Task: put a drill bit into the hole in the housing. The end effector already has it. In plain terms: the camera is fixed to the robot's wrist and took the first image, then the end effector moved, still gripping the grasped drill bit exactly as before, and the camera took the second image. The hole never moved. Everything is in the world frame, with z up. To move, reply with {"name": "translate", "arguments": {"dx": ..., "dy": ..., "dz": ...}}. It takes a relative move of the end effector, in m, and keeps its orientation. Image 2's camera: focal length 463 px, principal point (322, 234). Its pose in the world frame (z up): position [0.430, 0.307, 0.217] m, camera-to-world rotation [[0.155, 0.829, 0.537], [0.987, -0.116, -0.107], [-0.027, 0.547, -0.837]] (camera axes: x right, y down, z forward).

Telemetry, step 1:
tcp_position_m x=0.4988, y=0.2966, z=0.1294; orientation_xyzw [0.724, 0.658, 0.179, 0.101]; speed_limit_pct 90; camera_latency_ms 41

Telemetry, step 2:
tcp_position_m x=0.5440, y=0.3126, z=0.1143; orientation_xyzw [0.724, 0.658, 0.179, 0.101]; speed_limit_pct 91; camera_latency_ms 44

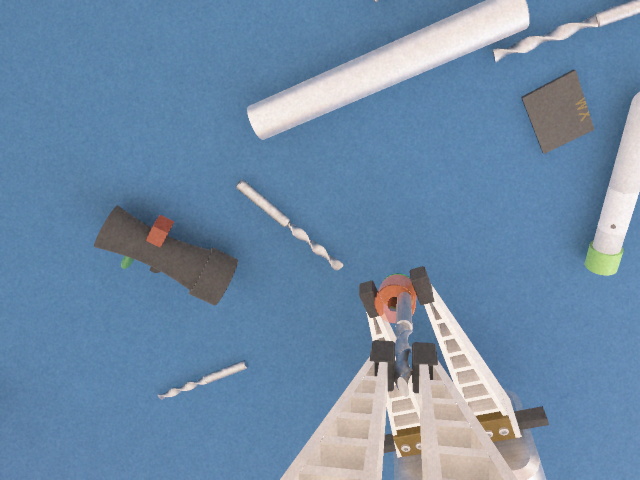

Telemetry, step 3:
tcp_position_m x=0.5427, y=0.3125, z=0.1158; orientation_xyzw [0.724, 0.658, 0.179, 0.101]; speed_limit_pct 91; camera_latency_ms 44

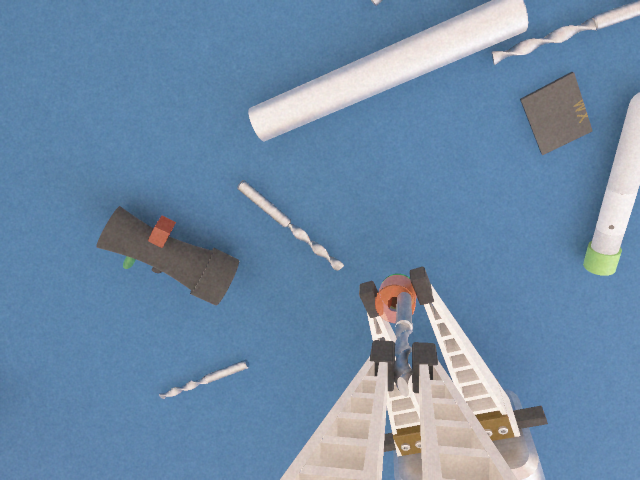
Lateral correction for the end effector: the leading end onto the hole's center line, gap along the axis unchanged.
{"name": "translate", "arguments": {"dx": 0.0031, "dy": -0.0045, "dz": 0.0008}}
